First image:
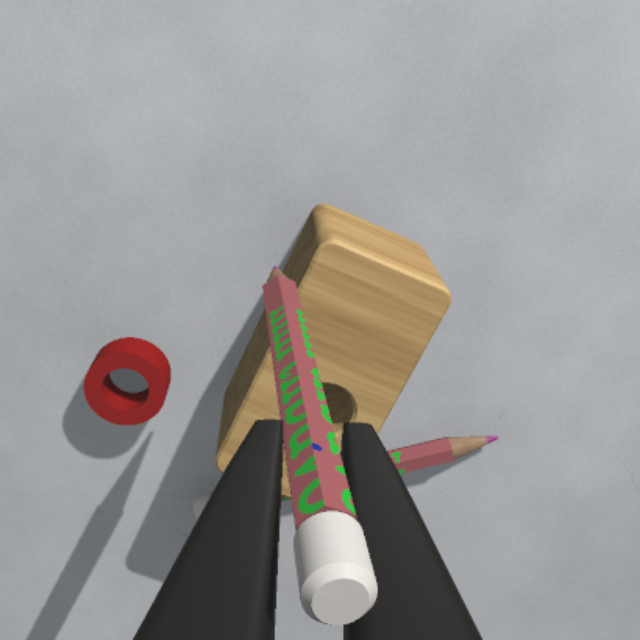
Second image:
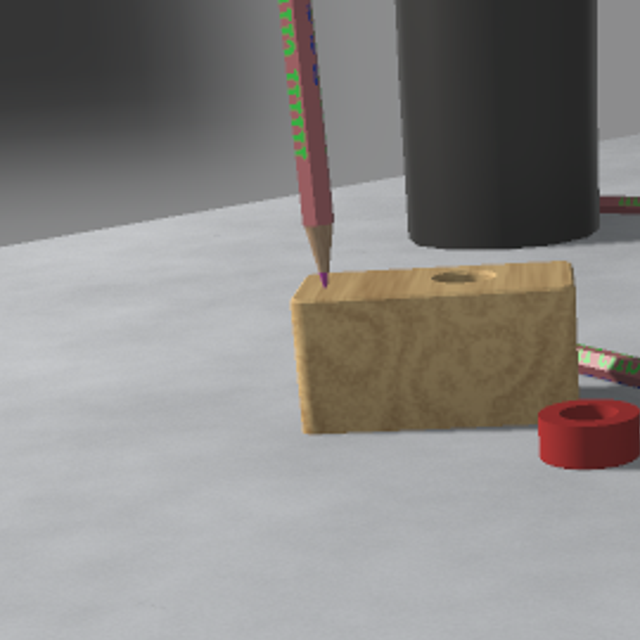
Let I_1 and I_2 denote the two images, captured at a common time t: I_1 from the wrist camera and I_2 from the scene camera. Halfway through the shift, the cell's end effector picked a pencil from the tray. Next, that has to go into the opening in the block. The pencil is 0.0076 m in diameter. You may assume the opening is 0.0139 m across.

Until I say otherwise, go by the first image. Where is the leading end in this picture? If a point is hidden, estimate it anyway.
(274, 267)
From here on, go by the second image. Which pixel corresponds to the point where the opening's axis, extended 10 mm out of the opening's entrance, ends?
(461, 234)
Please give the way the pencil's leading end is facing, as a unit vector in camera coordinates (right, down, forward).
[0.08, 0.96, 0.28]
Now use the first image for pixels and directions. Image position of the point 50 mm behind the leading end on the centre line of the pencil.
(297, 382)
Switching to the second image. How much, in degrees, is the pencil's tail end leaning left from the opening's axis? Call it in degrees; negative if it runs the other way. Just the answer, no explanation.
1.2
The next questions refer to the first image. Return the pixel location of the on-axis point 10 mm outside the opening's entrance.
(327, 435)
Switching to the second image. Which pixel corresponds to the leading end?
(325, 288)
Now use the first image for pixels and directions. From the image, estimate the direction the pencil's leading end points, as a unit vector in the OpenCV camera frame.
[-0.10, -0.30, 0.95]
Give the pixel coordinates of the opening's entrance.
(324, 411)
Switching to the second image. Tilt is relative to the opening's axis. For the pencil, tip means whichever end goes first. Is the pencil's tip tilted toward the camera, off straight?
Yes.
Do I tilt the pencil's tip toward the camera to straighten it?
No.
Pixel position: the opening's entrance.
(464, 276)
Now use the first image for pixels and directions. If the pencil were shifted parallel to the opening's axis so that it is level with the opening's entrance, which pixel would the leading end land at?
(275, 261)
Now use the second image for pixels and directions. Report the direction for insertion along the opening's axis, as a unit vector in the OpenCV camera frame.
[0.06, 0.93, 0.35]
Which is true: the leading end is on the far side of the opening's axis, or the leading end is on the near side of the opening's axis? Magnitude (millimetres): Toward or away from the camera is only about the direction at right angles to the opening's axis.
Near side, 23 mm
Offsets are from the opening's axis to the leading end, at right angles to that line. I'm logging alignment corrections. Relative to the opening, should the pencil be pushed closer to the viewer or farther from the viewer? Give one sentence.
It should be pushed farther from the viewer.
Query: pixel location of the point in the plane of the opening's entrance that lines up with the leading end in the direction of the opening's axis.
(327, 305)
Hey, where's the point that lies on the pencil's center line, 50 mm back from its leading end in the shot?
(300, 54)
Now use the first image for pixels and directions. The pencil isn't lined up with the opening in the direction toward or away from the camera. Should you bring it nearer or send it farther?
Farther
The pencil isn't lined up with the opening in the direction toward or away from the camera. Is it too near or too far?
Too near
